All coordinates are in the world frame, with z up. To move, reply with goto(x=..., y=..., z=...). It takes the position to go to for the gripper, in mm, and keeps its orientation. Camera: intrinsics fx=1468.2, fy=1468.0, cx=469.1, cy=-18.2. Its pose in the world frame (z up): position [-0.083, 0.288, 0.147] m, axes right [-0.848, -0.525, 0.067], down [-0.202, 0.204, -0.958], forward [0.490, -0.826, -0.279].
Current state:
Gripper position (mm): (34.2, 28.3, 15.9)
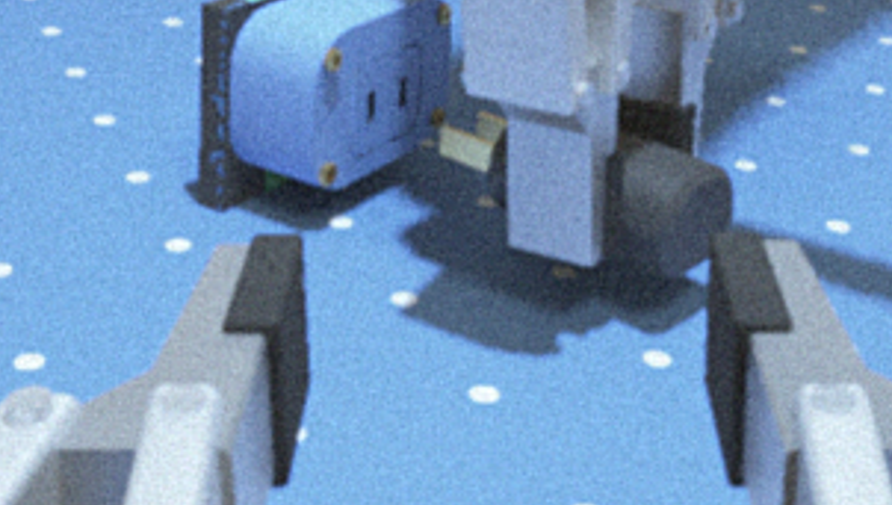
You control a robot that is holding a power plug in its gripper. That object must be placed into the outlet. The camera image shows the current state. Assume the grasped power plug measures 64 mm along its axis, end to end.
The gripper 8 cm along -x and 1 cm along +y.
goto(x=-45.8, y=38.3, z=15.9)
